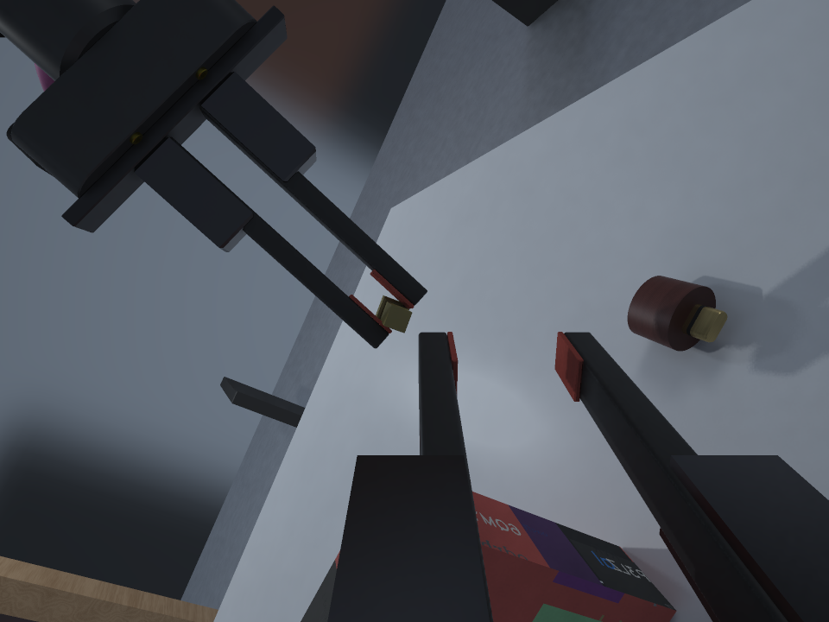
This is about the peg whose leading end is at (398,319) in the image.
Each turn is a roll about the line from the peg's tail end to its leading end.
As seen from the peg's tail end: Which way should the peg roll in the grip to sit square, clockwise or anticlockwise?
anticlockwise

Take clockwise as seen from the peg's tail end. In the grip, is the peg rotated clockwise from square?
yes

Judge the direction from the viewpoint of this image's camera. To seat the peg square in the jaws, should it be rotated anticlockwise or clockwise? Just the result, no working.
clockwise

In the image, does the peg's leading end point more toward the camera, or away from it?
toward

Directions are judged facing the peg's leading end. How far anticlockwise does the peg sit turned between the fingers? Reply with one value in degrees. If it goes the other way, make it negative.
+22
